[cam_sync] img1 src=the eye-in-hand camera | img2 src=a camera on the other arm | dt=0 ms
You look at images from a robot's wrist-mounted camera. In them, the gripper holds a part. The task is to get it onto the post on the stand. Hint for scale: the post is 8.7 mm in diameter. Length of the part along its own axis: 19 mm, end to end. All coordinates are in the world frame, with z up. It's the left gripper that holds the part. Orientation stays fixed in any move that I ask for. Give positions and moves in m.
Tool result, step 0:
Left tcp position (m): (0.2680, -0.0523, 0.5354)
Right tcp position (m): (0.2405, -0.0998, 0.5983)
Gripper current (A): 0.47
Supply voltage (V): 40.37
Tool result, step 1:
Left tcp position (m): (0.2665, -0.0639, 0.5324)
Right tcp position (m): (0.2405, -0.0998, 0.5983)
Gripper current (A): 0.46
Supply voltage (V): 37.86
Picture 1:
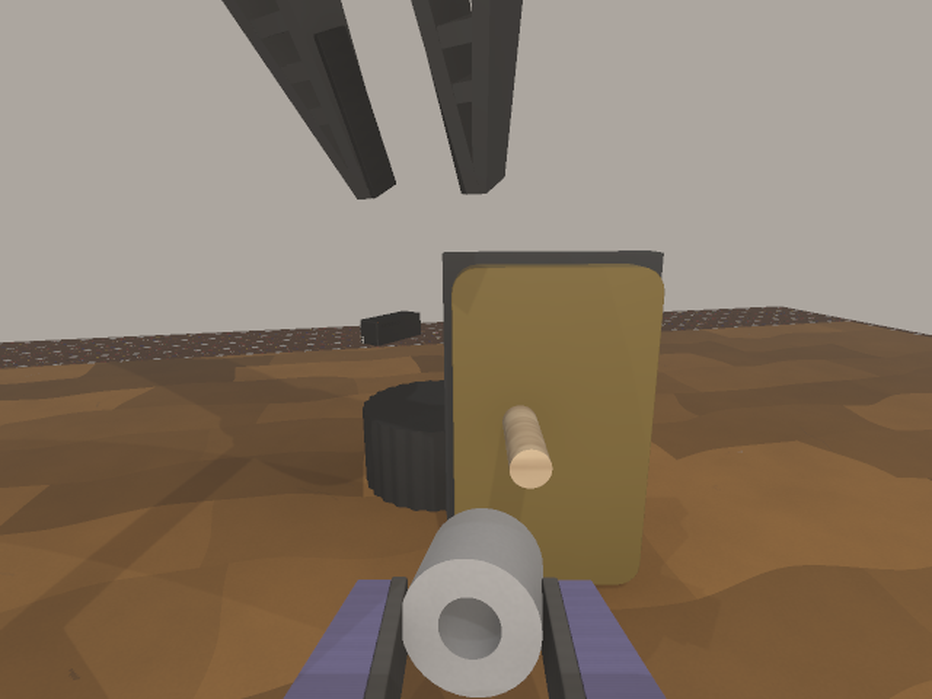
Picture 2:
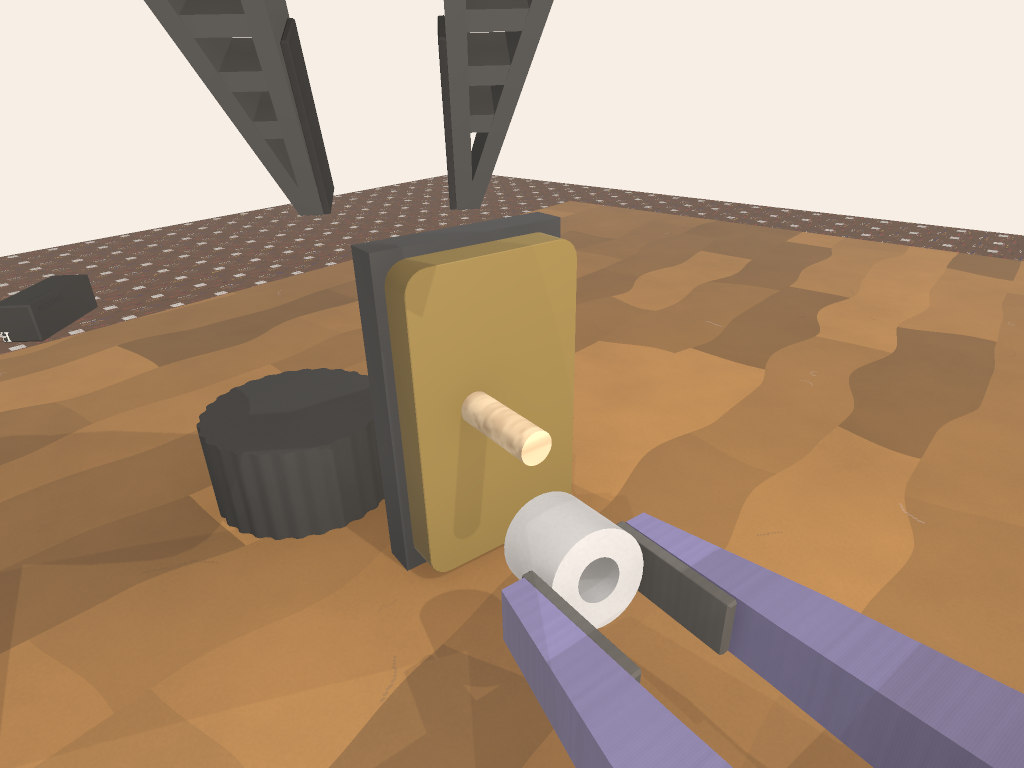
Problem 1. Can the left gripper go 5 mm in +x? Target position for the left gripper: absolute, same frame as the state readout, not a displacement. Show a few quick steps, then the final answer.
Now at (0.2665, -0.0639, 0.5324)
Move by (0.0050, 0.0000, 0.0000)
x: 0.2665 + 0.0050 = 0.2715
y: -0.0639 + 0.0000 = -0.0639
z: 0.5324 + 0.0000 = 0.5324
Answer: (0.2715, -0.0639, 0.5324)
